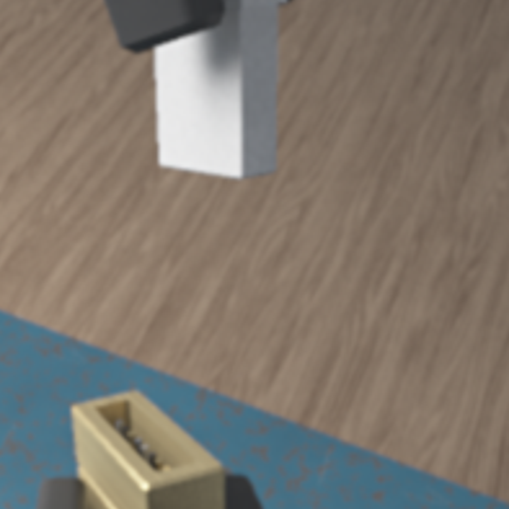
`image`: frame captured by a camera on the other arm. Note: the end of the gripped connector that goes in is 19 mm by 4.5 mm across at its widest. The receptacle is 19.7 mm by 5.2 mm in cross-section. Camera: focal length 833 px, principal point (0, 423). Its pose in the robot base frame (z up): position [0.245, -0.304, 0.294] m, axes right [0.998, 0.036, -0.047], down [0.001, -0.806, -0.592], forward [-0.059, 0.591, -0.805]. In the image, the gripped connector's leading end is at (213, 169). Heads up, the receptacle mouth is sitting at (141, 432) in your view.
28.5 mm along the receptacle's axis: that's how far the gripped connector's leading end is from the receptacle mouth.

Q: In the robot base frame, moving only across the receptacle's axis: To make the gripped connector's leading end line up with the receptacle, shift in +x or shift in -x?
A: -x

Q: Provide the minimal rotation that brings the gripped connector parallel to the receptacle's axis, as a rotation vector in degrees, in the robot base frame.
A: [2, 0, 0]
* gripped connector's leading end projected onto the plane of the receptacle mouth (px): (217, 389)

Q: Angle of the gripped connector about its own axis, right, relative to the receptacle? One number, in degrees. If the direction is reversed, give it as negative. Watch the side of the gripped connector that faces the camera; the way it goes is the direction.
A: +2

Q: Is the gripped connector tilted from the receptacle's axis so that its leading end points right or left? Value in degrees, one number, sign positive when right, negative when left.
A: 0
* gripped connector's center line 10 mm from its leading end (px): (212, 78)

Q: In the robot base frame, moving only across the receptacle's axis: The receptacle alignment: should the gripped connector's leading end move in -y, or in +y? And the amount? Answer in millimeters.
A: -y, 10 mm

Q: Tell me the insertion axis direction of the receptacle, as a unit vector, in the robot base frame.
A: [0.11, -0.46, -0.88]

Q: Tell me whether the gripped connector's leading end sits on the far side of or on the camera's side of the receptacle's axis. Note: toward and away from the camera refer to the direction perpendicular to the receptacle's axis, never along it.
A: far side

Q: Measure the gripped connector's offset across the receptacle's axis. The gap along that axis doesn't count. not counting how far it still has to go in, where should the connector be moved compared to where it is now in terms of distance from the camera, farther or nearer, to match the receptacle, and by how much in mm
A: nearer, 12 mm

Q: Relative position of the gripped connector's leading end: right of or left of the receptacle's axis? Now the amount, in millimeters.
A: right, 10 mm

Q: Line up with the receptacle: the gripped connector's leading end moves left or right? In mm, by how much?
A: left, 10 mm
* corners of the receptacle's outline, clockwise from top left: (92, 407), (128, 398), (198, 462), (155, 472)
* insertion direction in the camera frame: [0.13, 0.89, 0.43]
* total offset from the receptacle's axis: 15 mm
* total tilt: 2°
